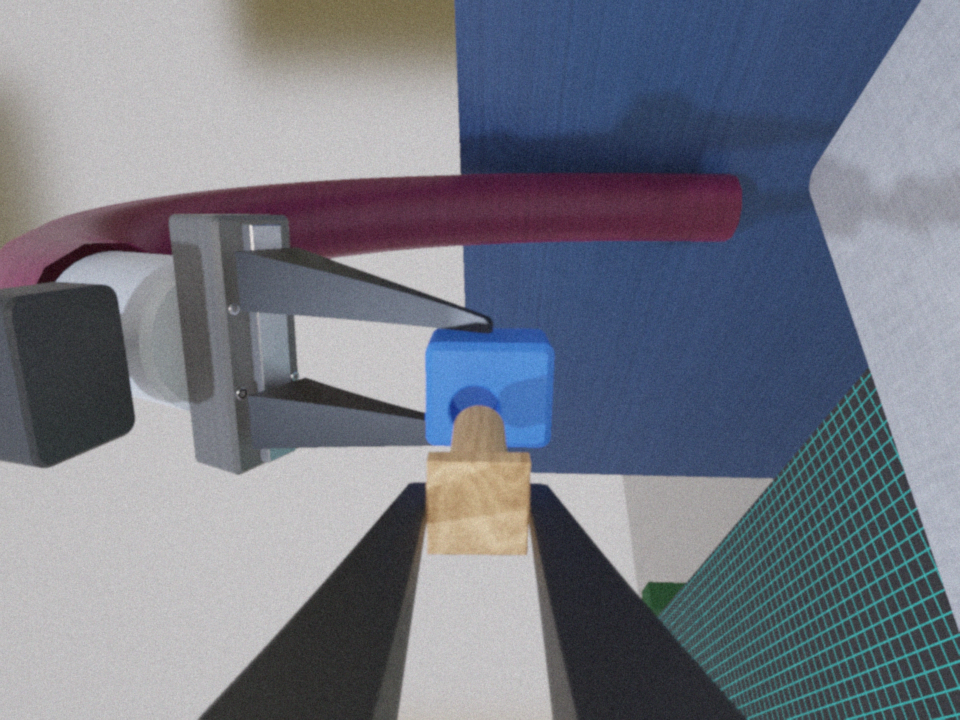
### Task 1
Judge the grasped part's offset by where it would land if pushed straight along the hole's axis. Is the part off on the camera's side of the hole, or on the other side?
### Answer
the other side
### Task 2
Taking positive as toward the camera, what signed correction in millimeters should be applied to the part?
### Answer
+1 mm
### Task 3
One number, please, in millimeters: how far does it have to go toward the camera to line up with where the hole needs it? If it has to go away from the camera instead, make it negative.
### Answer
+1 mm
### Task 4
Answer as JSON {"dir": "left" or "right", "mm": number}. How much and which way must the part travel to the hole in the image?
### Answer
{"dir": "left", "mm": 1}
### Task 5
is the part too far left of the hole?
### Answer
no
